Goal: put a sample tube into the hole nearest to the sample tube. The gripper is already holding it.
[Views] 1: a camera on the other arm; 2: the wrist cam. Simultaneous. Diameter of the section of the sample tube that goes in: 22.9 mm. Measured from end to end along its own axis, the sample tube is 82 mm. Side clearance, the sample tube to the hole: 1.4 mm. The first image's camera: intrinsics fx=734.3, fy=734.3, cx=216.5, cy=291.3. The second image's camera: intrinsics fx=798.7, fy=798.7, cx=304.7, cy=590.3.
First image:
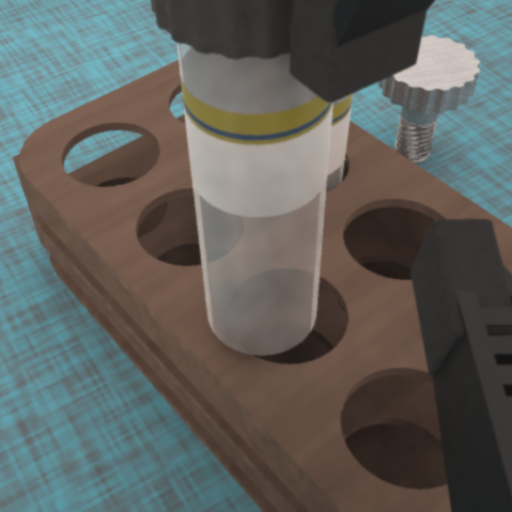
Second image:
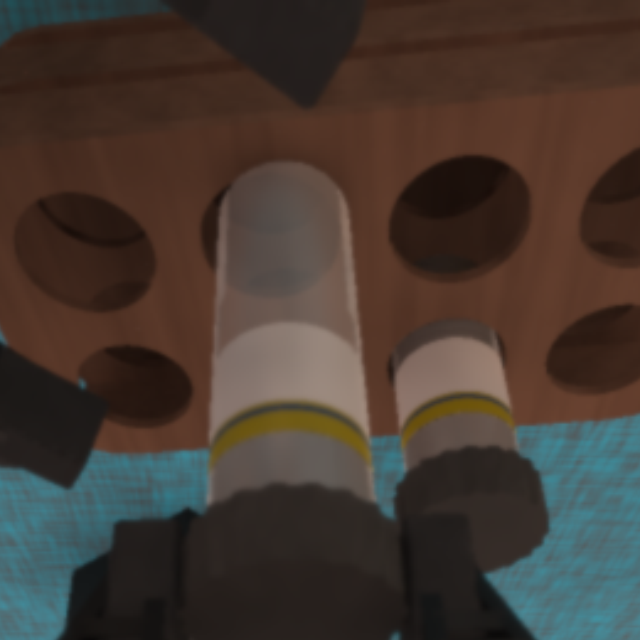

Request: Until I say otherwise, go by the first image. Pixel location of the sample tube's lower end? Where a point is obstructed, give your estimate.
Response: (261, 313)
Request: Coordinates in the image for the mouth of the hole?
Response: (287, 313)
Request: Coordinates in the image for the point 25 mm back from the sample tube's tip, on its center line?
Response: (260, 231)
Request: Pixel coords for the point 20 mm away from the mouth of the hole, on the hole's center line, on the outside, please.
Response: (290, 250)
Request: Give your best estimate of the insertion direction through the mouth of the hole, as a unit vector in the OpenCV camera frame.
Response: [0.04, 0.63, 0.77]
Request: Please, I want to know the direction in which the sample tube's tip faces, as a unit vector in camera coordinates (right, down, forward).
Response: [0.06, 0.63, 0.78]
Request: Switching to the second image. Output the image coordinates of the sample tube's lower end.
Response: (284, 220)
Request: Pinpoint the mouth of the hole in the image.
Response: (270, 240)
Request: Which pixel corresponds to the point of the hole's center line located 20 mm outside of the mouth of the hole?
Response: (270, 315)
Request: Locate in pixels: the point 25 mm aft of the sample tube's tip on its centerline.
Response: (286, 315)
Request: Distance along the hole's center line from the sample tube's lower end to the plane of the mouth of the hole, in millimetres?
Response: 1 mm
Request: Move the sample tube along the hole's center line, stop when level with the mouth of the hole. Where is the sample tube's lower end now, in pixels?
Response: (284, 216)
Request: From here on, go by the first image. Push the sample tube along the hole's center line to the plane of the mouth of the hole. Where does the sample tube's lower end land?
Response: (261, 316)
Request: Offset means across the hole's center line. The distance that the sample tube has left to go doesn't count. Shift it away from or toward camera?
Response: Away
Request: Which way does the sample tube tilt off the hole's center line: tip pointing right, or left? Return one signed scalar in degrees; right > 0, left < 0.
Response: 1
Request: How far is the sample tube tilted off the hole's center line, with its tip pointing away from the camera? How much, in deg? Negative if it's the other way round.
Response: 0
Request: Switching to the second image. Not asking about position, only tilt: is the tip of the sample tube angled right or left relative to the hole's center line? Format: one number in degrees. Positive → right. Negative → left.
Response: 0
